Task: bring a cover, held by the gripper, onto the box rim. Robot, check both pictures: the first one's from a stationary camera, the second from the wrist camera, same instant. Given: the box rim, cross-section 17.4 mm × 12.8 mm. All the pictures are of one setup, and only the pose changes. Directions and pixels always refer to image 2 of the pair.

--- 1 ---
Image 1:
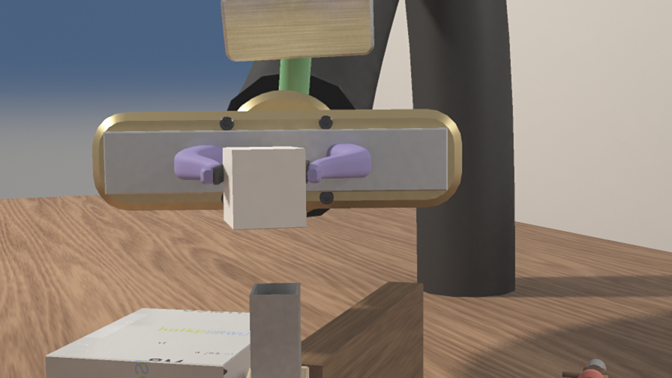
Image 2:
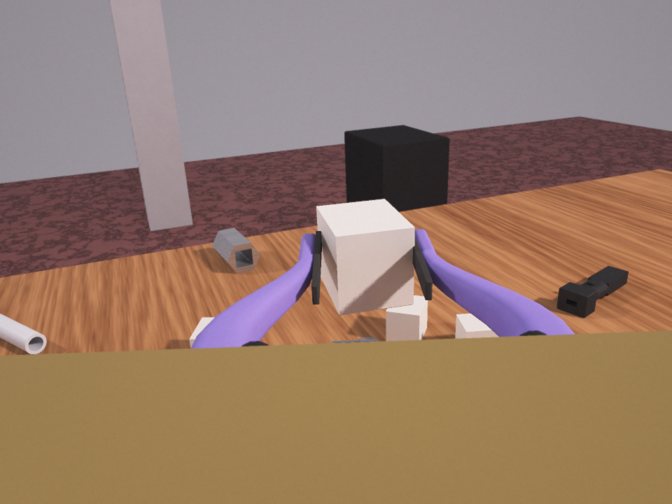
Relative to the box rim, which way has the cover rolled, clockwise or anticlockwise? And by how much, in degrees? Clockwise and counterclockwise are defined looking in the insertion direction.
anticlockwise, 12°

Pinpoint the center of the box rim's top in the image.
[356, 356]

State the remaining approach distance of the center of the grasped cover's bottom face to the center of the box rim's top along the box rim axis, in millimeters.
18 mm

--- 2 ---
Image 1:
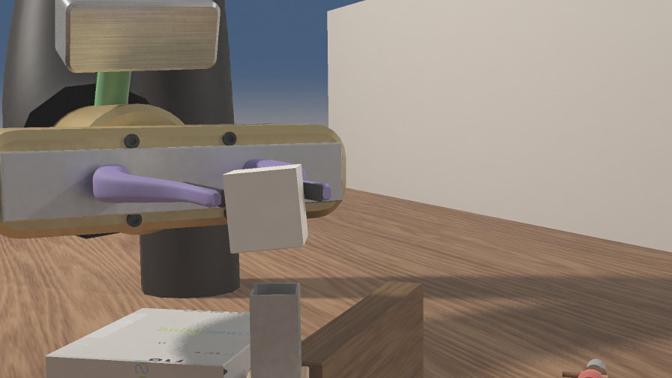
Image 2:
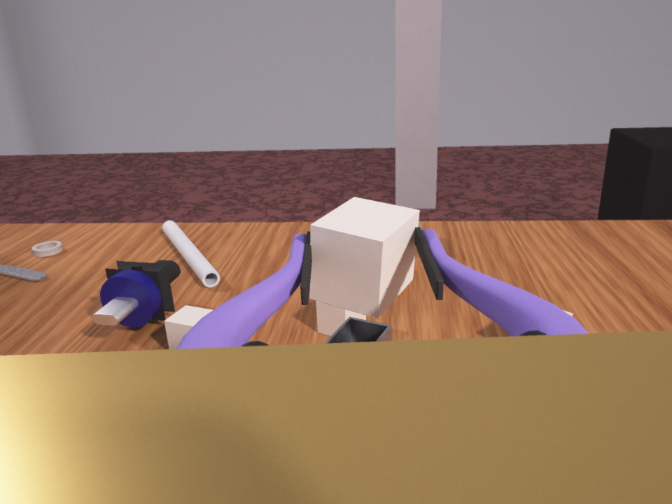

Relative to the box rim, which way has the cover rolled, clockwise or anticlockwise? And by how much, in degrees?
clockwise, 1°

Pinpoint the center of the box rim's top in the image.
[357, 335]

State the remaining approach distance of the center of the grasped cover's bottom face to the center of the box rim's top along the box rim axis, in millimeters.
13 mm

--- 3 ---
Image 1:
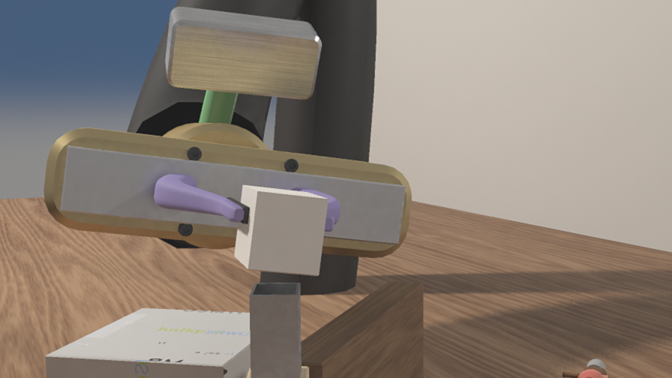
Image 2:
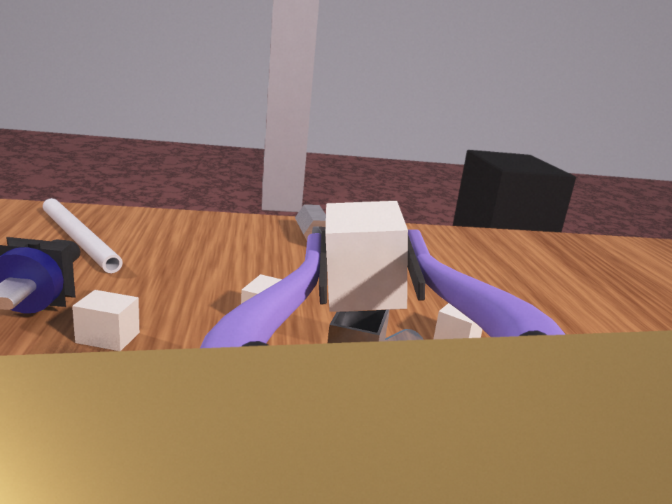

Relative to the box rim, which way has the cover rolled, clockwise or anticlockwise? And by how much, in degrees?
anticlockwise, 15°

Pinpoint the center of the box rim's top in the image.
[361, 314]

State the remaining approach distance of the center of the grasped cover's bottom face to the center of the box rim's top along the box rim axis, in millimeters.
6 mm

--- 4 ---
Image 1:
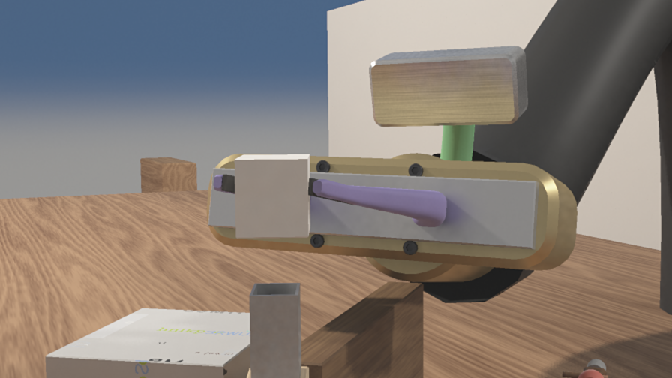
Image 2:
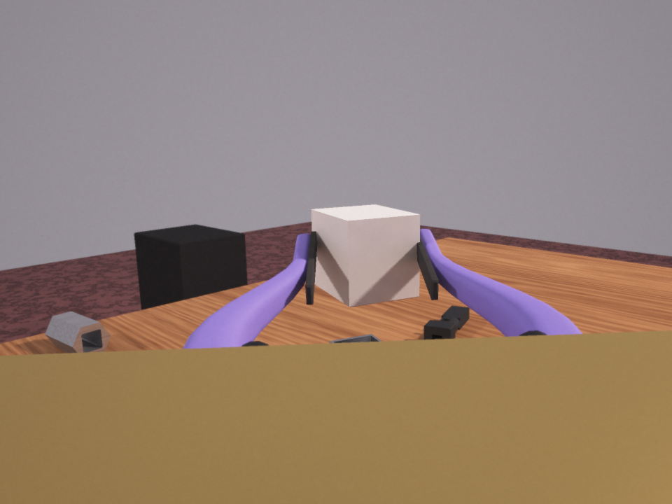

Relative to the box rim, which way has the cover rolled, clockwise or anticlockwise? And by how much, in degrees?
0°

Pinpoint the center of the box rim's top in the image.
[364, 348]

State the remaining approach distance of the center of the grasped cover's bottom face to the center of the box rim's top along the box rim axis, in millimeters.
16 mm

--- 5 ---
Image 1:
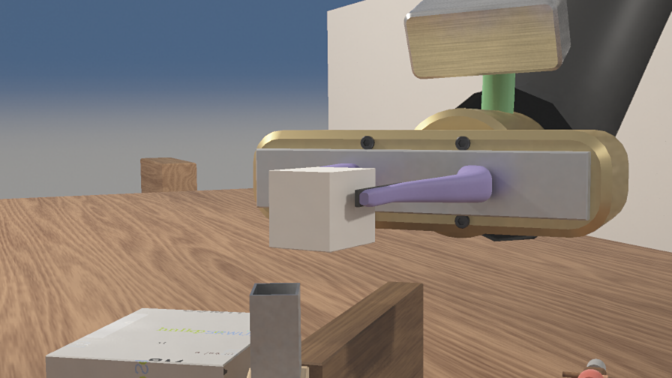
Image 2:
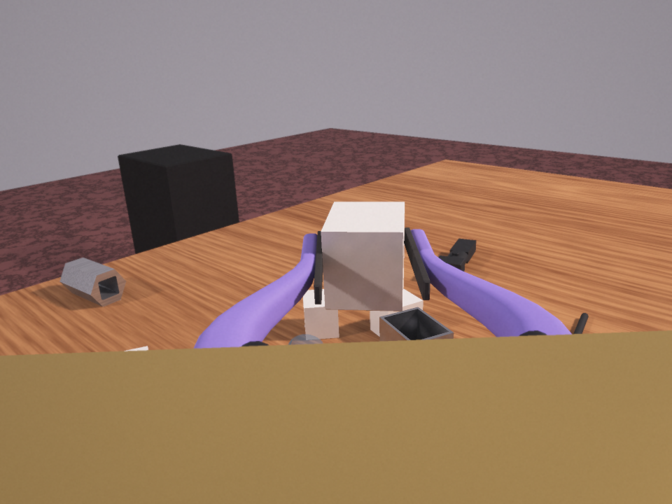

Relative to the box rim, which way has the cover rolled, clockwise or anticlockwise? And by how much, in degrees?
clockwise, 32°

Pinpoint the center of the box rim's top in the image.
[415, 324]

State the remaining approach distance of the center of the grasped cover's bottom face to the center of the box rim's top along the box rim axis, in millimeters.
12 mm

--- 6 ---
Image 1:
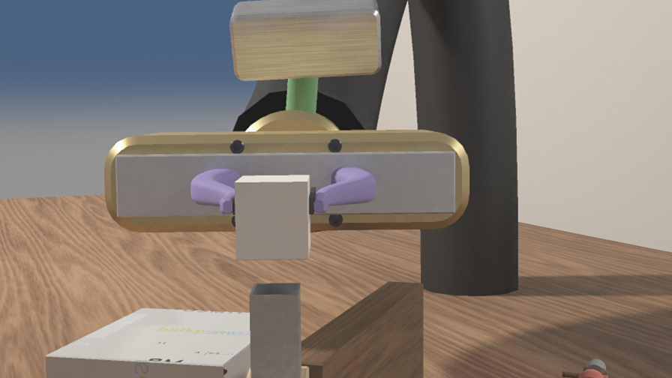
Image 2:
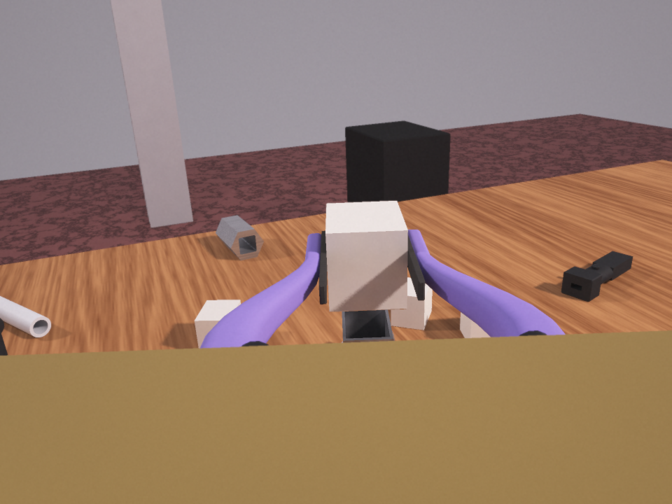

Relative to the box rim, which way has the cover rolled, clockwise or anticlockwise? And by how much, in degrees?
0°

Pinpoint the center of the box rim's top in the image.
[366, 322]

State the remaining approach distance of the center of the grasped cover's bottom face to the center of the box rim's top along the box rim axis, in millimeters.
10 mm
